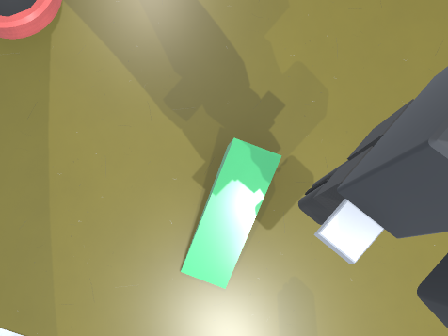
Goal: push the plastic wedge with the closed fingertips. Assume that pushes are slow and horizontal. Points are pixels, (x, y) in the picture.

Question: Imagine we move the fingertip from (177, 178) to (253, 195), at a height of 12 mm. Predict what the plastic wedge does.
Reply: It slides, and turns clockwise by about 25° (seen from above).
